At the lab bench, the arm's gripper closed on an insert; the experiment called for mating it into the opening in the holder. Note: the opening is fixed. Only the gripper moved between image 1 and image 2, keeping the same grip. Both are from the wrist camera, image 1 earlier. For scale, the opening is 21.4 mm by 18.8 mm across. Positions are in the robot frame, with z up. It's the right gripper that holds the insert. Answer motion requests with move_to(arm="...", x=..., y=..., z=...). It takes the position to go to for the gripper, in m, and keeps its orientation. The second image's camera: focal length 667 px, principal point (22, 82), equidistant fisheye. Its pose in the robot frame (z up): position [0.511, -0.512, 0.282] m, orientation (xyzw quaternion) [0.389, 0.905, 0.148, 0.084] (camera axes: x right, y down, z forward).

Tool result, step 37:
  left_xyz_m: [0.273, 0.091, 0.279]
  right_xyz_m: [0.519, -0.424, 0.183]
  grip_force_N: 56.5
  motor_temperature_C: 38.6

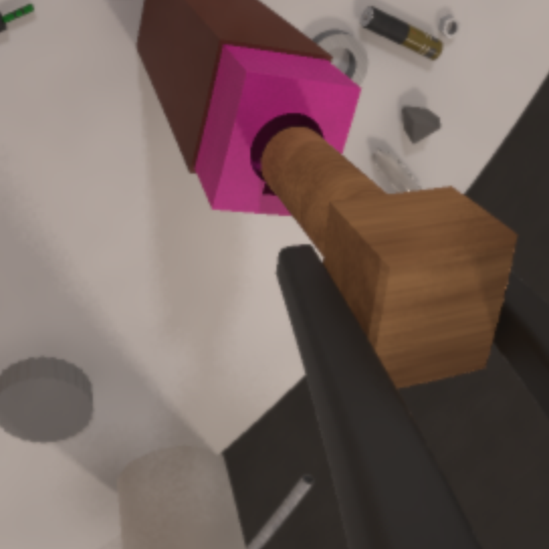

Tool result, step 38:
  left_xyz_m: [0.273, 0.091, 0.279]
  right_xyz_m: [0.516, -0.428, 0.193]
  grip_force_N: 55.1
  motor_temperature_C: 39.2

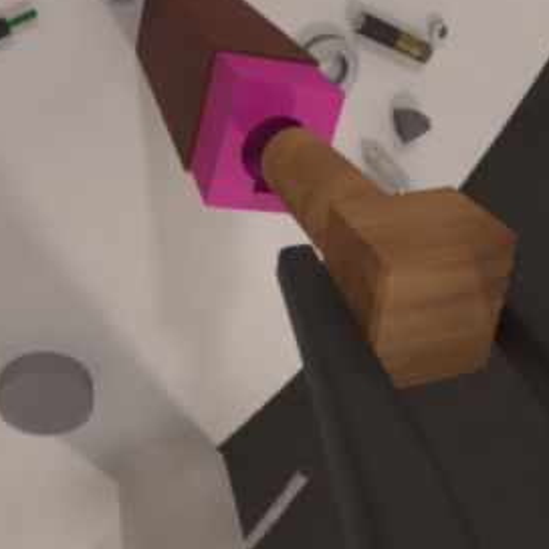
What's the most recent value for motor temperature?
39.2 C

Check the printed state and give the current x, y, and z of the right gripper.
[0.516, -0.428, 0.193]

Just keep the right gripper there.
move_to(arm="right", x=0.516, y=-0.428, z=0.193)
